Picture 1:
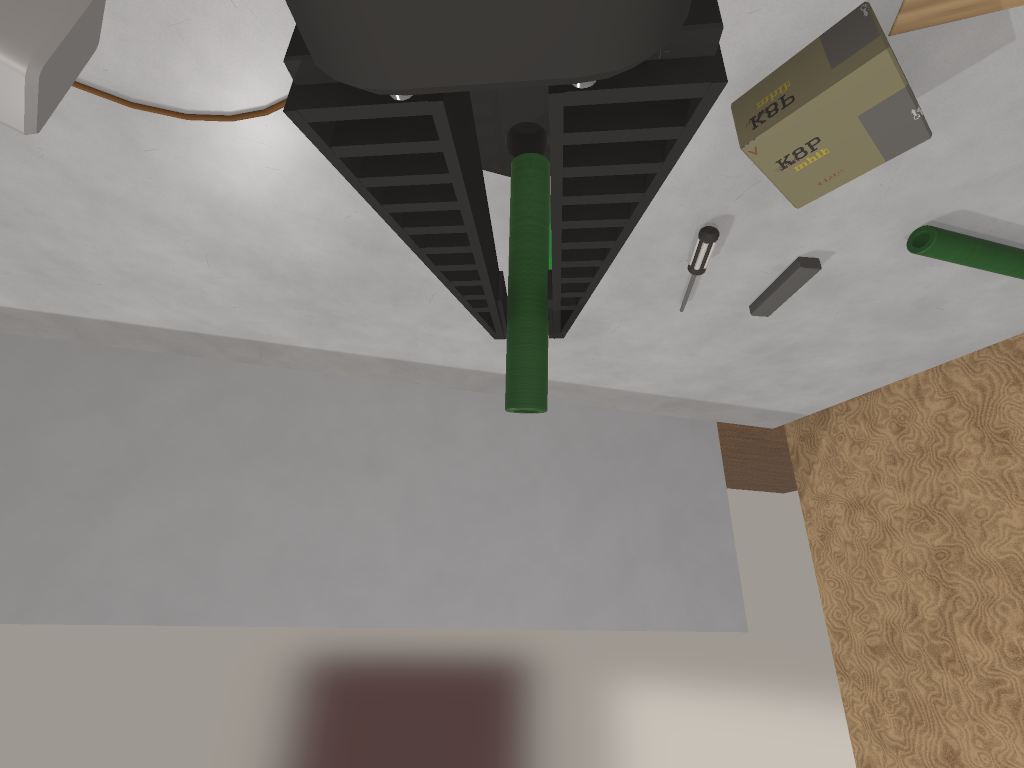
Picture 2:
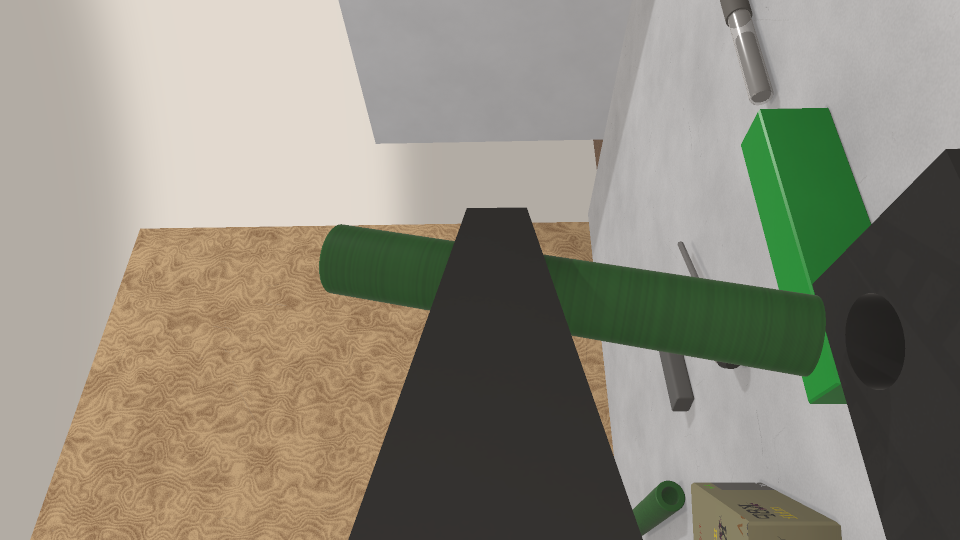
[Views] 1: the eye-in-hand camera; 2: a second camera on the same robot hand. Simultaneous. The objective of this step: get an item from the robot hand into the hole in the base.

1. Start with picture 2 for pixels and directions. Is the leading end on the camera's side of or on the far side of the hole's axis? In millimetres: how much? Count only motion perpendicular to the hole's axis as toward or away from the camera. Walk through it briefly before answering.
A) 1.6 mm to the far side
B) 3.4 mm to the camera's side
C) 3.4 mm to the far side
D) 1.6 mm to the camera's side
Picture 2: leading end at (809, 335), hole at (872, 341)
Picture 1: leading end at (530, 165), hole at (526, 142)
Let g be the gap along the axis, d the offset away from picture 2's camera, and s the offset downward in picture 2
s ≈ -1.2 mm
In picture 2 it looks 11.2 mm out along the axis: 0.86 g + 0.52 d = 11.2
In picture 1 it looks 1.9 mm across the axis (right is positive): 0.78 d + 0.63 s = 1.9
Solving: g = 11.0 mm, d = 3.4 mm
Answer: C
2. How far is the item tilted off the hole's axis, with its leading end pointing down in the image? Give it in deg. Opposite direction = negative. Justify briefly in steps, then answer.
Leading end at (809, 335)
50 mm back along its center line: (575, 297)
If it were straight, that would be at (574, 338)
The difference has a component of 41.6 px up in the image
At about 4.49 px/mm, that's 41.6 / 4.49 = 9.3 mm
Its back end leans asin(9.3 / 50) = 11° that way, so its leading end points down in the image
Answer: 11
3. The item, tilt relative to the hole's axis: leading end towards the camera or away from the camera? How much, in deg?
towards, 9°
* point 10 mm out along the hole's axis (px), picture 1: (526, 158)
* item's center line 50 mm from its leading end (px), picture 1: (528, 271)
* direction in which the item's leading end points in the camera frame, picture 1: [0.02, -0.99, 0.16]
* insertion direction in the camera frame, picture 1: [0.03, -0.92, 0.39]
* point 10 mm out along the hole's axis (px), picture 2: (823, 341)
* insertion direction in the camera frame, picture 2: [1.00, -0.01, -0.03]
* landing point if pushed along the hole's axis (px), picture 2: (862, 335)
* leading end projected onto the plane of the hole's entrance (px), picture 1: (530, 148)
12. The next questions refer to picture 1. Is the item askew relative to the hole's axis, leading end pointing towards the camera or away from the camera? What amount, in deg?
towards, 14°
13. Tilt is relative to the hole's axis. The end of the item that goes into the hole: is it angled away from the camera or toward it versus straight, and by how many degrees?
Toward the camera, 14°
